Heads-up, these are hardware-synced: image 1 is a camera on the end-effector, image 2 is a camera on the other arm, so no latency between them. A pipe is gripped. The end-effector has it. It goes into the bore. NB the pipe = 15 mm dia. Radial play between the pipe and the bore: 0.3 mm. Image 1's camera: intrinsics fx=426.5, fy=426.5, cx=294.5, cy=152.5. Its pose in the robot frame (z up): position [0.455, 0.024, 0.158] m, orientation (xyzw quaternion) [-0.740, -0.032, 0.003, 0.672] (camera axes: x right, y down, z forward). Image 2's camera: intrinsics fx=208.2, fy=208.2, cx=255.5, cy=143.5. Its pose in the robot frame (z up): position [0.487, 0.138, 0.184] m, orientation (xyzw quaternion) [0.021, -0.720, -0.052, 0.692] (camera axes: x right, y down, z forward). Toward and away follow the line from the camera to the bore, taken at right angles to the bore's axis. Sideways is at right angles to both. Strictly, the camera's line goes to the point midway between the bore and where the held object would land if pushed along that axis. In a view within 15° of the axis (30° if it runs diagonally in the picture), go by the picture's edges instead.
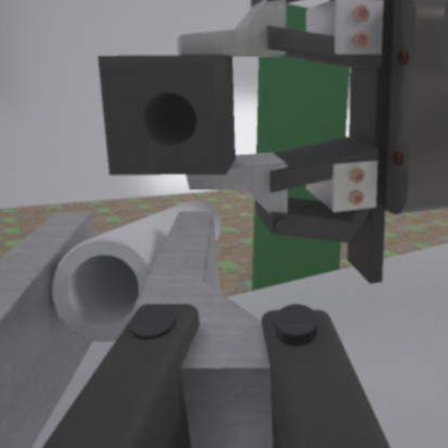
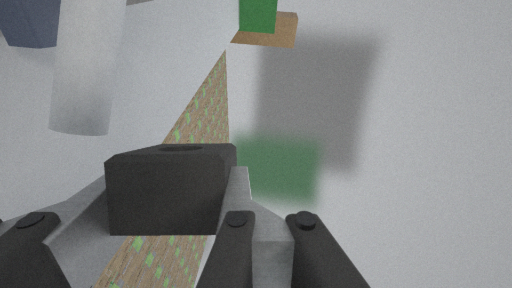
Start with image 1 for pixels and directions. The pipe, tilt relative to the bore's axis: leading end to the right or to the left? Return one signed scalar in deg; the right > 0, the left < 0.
-1
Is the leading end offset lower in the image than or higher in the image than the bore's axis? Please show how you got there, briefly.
Leading end at (194, 226), bore at (169, 119)
Gap along the axis ≈ 7.1 mm
Pushed straight in, it lands at (199, 217)
Its miss has a component of 98.4 px toward the bottom of the picture
Scale that way ≈ 3.27 px/mm
Offset = 98.4 / 3.27 = 30.1 mm
Answer: lower
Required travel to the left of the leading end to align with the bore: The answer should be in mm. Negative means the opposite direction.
7.4
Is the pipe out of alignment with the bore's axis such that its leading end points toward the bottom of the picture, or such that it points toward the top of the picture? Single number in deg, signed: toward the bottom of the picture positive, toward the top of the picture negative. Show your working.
Leading end at (194, 226)
50 mm back along its center line: (134, 268)
If it were straight, that would be at (130, 334)
The difference has a component of 61.1 px toward the top of the picture
At about 5.28 px/mm, that's 61.1 / 5.28 = 11.6 mm
Its rear end leans asin(11.6 / 50) = 13° that way, so its leading end points toward the bottom of the picture
Answer: 13
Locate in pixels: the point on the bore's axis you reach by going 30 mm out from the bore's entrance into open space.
(131, 136)
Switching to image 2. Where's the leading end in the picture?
(80, 130)
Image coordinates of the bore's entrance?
(181, 148)
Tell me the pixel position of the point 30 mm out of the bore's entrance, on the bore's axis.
(177, 63)
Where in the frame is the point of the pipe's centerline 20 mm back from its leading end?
(87, 68)
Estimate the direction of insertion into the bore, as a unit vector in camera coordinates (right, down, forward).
[0.01, 0.99, 0.10]
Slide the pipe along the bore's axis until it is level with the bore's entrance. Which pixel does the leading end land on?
(82, 151)
